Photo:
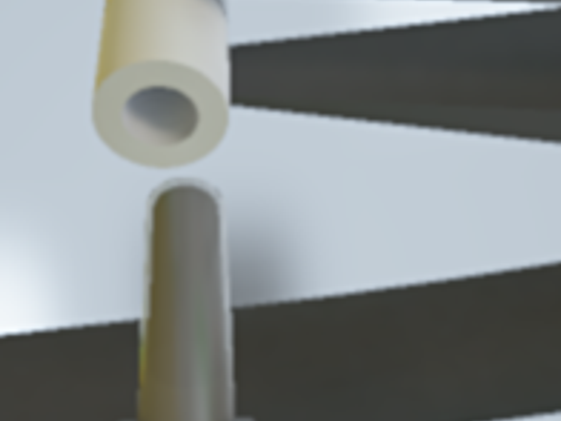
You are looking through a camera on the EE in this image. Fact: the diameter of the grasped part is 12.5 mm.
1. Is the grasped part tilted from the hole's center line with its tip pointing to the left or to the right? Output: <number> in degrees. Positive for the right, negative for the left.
-1

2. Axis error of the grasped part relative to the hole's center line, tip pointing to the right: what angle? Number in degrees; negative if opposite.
-1

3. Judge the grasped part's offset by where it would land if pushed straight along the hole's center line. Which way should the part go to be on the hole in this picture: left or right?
left

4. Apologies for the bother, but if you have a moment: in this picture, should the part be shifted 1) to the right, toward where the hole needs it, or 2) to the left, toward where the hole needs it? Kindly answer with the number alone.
2

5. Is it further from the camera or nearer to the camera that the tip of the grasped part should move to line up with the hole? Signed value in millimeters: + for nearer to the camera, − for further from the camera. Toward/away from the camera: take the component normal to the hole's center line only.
-4.7

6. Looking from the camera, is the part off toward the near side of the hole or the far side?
Near side

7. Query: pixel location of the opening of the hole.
(160, 117)

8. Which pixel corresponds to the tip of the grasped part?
(185, 203)

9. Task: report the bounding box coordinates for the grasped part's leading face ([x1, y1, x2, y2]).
[149, 177, 221, 228]

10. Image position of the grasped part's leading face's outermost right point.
(221, 204)

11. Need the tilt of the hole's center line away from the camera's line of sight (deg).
39 degrees

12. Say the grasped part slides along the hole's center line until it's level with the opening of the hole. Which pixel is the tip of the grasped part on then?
(188, 97)
